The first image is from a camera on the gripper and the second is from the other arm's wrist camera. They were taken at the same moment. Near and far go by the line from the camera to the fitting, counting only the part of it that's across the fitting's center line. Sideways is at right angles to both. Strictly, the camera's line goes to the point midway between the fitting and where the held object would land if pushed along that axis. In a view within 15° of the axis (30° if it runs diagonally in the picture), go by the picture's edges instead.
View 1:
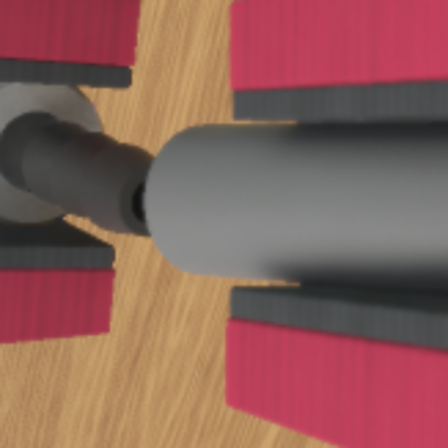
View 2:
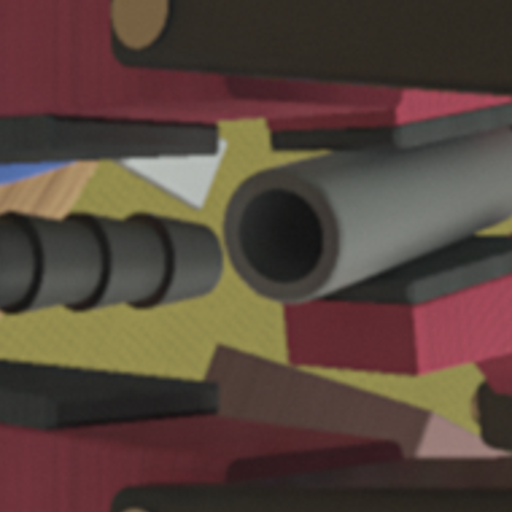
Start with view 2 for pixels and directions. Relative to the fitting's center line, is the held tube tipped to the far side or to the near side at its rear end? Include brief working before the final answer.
Leading end at x=280, y=236
30 mm back along its center line: x=425, y=188
If it were straight, that would be at x=484, y=235
The difference has a component of 52.3 px to the far side
At about 8.39 px/mm, that's 52.3 / 8.39 = 6.2 mm
Its rear end leans asin(6.2 / 30) = 12° that way, so its leading end points to the near side
=> Far side
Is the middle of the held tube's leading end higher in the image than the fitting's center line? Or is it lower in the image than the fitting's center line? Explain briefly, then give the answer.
Leading end at x=280, y=236, fitting at x=196, y=259
Gap along the axis ≈ 9.9 mm
Pushed straight on, it lands at x=200, y=236
Its miss has a component of 23.2 px toward the top of the picture
Scale that way ≈ 11.93 px/mm
Offset = 23.2 / 11.93 = 1.9 mm
=> Higher
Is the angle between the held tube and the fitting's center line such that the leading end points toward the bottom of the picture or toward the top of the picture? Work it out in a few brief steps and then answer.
Leading end at x=280, y=236
30 mm back along its center line: x=425, y=188
If it were straight, that would be at x=484, y=235
The difference has a component of 48.1 px toward the top of the picture
At about 9.98 px/mm, that's 48.1 / 9.98 = 4.8 mm
Its rear end leans asin(4.8 / 30) = 9° that way, so its leading end points toward the bottom of the picture
=> Down
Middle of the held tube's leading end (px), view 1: x=202, y=199
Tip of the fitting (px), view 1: x=152, y=201
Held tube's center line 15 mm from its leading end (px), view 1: x=332, y=204
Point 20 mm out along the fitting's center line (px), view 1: x=265, y=249
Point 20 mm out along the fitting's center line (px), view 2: x=350, y=257
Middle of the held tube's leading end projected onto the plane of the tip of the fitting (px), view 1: x=150, y=178
